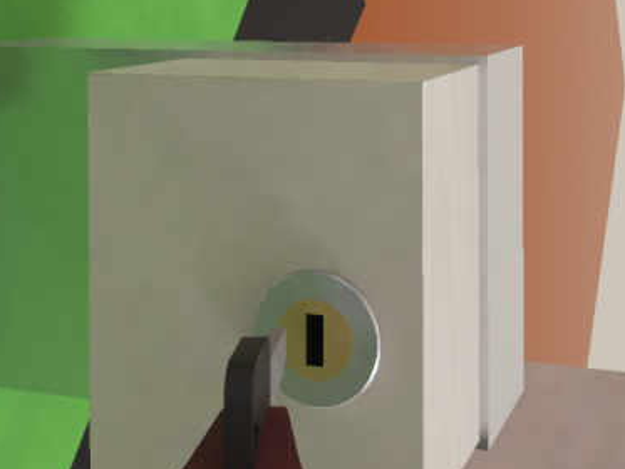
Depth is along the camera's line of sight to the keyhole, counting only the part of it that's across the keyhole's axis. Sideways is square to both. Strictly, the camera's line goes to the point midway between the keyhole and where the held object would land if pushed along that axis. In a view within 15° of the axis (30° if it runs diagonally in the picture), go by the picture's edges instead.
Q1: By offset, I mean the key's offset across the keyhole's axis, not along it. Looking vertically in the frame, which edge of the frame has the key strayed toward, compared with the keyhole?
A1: The top edge
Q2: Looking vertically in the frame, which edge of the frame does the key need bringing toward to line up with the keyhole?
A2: The bottom edge
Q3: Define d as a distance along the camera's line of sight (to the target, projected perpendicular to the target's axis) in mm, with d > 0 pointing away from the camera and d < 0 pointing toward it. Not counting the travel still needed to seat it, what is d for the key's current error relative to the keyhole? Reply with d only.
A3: 2.1
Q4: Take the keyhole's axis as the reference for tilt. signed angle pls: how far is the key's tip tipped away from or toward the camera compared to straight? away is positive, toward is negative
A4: +18.4°
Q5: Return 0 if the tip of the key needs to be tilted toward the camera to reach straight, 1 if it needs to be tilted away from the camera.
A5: 0
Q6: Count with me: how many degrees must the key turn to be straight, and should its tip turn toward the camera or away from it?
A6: 18.4 degrees, toward the camera.
